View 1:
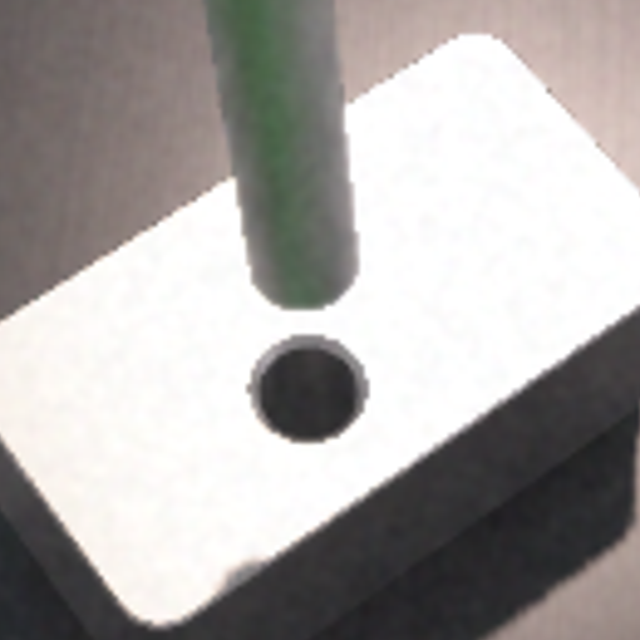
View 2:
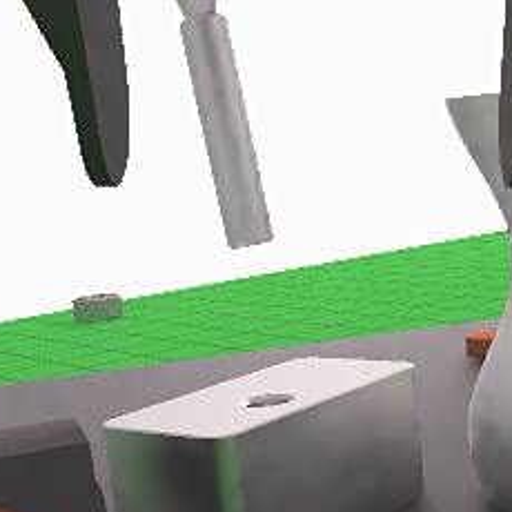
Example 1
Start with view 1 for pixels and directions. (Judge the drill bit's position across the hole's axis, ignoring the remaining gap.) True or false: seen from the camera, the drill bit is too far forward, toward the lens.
True

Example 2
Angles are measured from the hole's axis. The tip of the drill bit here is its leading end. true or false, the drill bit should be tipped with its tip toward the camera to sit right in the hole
false

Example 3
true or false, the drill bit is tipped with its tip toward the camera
true

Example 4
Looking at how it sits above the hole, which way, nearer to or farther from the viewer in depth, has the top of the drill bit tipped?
Away from the viewer

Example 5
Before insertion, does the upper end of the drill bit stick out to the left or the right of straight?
left

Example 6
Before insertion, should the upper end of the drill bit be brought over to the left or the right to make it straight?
right

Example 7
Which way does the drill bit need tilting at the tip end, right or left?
Left
